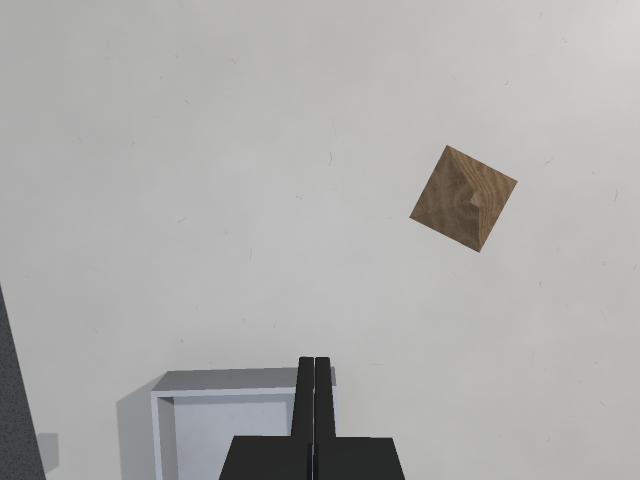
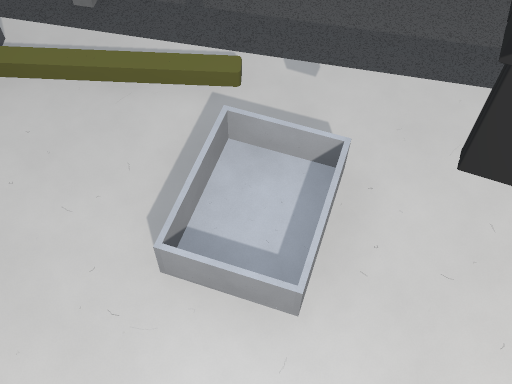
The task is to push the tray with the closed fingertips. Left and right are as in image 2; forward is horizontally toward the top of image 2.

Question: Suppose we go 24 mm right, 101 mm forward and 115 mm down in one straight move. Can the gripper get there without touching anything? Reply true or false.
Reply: true
